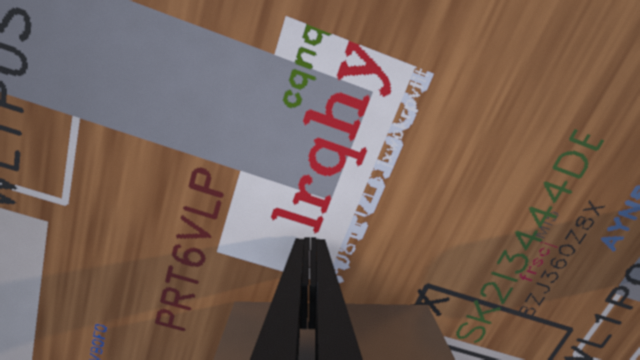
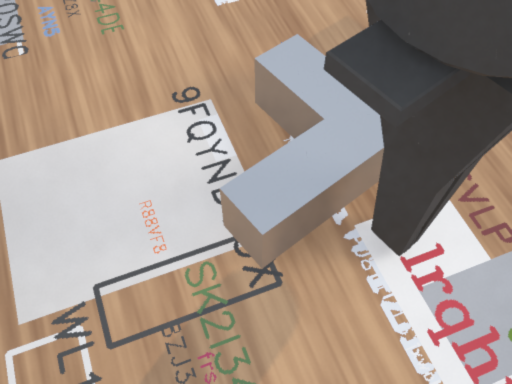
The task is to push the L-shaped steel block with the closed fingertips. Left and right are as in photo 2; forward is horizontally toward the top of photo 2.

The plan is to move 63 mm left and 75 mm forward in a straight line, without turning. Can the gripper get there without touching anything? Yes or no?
No
